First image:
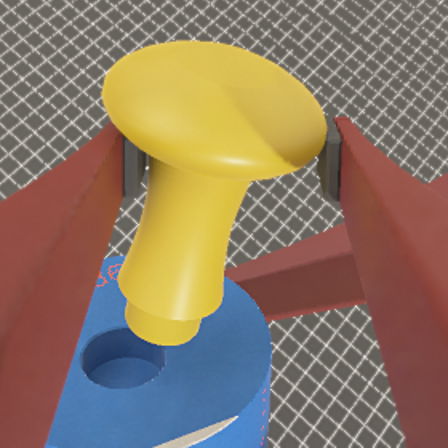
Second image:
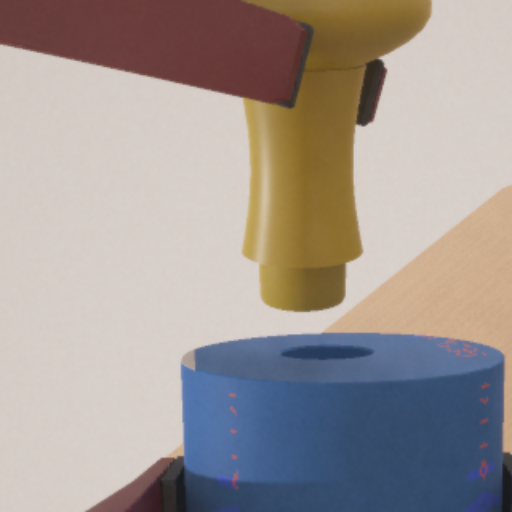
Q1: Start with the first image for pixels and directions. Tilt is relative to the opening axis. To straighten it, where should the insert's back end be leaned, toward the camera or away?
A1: It should be leaned toward the camera.

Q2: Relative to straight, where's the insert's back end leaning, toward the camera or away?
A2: It's leaning away from the camera.

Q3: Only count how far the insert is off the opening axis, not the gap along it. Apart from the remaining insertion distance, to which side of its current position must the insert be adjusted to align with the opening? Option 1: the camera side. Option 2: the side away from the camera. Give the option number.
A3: 2

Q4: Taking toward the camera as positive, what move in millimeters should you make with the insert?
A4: -2.0 mm

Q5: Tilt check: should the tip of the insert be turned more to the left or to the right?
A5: right

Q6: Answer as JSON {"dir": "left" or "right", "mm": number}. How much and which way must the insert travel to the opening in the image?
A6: {"dir": "left", "mm": 6.5}

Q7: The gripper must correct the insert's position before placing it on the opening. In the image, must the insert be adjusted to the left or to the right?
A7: To the left
